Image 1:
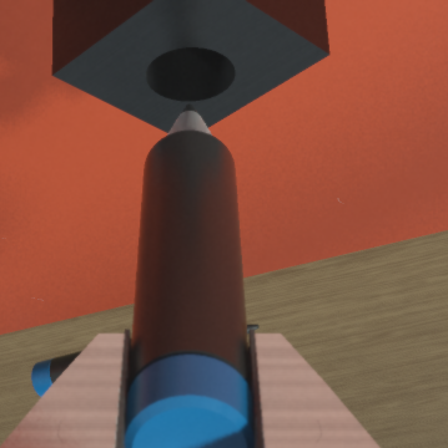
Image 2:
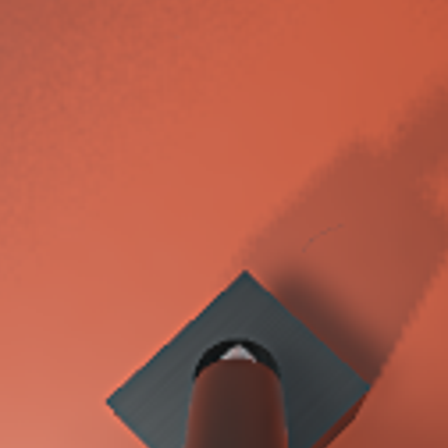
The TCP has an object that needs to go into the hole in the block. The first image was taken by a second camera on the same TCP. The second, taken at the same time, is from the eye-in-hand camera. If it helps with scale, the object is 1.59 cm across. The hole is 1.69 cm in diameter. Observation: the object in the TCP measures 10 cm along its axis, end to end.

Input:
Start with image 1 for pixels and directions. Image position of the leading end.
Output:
(189, 107)
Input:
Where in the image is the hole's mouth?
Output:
(190, 75)
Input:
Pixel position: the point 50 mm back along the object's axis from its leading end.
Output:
(189, 240)
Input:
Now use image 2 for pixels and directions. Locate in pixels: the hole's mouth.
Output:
(237, 380)
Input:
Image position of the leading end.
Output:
(238, 346)
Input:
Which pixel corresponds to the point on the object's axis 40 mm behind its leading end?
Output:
(236, 431)
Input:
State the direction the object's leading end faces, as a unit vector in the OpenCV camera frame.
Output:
[0.01, -0.02, 1.00]
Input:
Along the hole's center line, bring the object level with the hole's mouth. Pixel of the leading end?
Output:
(239, 349)
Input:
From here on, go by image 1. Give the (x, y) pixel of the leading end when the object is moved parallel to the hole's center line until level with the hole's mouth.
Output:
(189, 94)
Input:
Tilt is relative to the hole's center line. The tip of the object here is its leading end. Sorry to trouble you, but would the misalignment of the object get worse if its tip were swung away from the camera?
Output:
Yes
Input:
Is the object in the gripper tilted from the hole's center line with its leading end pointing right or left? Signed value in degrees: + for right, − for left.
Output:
0.9
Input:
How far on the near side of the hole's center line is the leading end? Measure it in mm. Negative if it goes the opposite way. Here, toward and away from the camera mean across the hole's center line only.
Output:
-6.2
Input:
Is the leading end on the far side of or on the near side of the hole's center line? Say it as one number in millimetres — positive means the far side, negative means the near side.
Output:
6.2
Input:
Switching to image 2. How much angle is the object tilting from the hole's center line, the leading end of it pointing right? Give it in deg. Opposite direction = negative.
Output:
-0.9
